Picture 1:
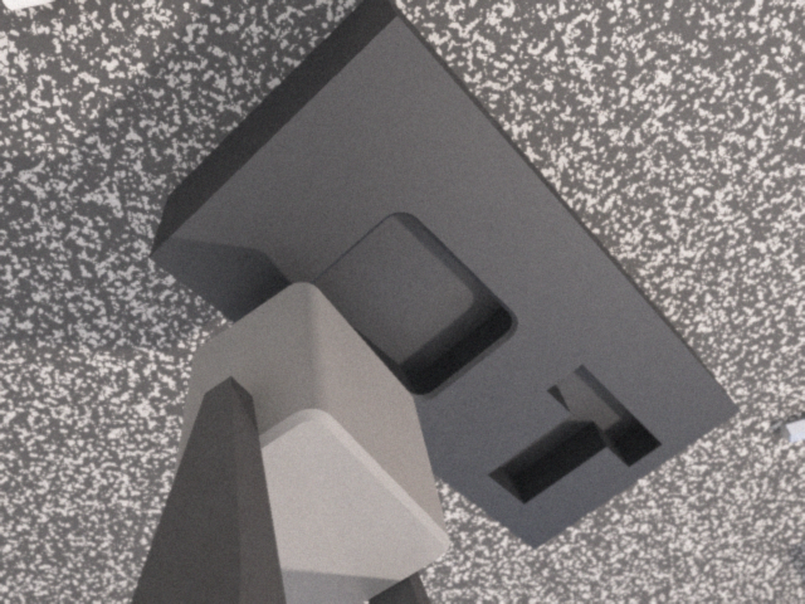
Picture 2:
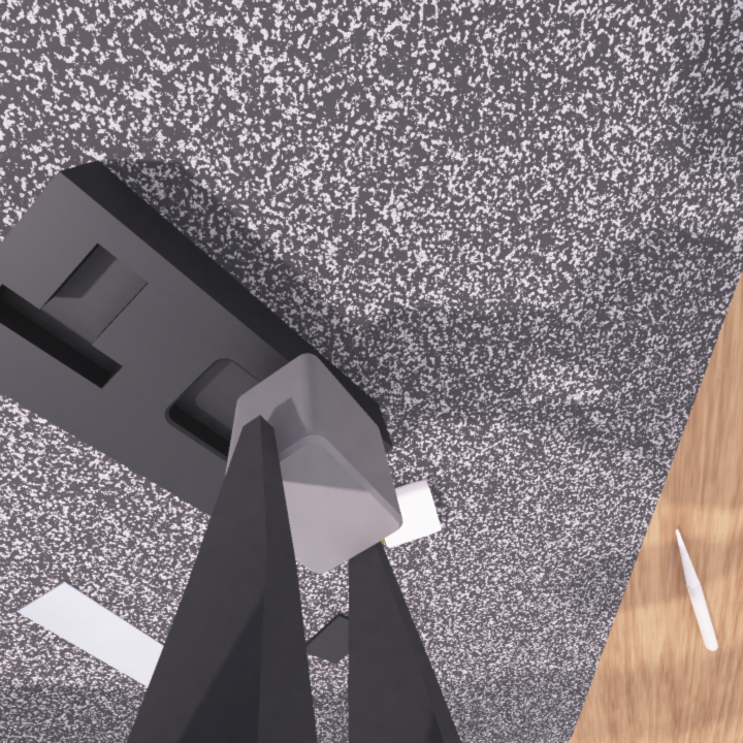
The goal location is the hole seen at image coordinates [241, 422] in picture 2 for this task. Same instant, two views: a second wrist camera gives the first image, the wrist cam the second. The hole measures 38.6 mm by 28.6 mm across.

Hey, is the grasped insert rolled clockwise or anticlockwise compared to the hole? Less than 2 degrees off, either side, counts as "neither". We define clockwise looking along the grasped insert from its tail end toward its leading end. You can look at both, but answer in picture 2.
Clockwise
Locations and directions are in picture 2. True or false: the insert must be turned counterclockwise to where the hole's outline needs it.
True
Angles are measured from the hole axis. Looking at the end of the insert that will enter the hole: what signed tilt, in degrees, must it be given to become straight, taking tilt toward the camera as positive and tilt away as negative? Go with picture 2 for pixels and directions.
-2.1°
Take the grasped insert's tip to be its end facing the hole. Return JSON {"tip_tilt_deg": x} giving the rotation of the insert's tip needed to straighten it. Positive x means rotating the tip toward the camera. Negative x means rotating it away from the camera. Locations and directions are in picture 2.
{"tip_tilt_deg": -2.1}
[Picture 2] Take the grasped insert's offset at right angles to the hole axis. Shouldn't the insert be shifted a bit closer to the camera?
No
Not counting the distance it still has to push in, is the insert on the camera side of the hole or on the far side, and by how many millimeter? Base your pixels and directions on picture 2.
On the camera side, 9.1 mm.
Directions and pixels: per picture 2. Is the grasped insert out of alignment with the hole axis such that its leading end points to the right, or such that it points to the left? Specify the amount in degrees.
0.6 degrees right
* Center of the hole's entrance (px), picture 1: [411, 314]
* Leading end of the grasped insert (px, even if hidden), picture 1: [307, 379]
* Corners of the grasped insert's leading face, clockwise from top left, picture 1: [194, 355], [304, 279], [411, 401], [310, 466]
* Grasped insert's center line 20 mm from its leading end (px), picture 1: [311, 445]
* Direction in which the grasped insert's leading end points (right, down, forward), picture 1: [-0.14, -0.49, 0.86]
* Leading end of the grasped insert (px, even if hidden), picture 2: [310, 416]
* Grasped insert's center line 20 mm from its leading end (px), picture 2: [313, 459]
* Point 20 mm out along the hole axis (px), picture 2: [236, 460]
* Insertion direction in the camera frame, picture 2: [-0.16, -0.46, 0.87]
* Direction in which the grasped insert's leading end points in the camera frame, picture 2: [-0.14, -0.49, 0.86]
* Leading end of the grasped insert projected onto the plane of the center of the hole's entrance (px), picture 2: [309, 398]
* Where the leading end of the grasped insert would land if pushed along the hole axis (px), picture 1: [306, 348]
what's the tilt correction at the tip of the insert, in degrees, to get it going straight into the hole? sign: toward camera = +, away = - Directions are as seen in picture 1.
+1.9°
